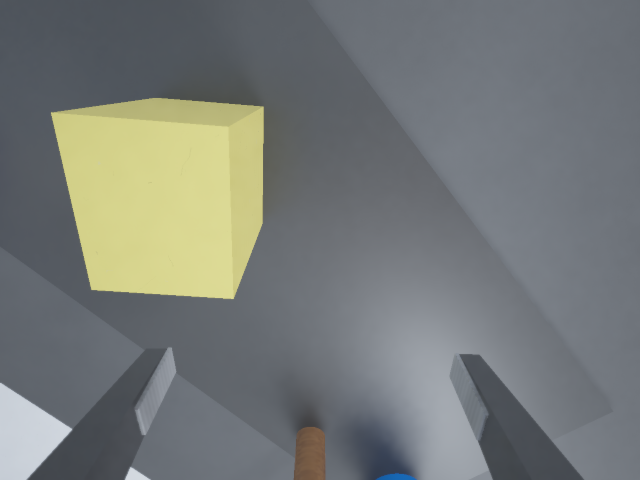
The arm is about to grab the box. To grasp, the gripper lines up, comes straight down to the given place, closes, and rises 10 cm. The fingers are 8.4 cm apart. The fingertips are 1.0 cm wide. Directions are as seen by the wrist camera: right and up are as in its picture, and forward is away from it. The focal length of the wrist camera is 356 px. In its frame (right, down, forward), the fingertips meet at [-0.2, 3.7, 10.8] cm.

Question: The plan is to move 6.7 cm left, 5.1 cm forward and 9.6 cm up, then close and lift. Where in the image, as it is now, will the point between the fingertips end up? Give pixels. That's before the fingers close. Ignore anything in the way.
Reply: [164, 107]

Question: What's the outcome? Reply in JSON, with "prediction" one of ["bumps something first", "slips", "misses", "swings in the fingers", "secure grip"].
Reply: {"prediction": "secure grip"}
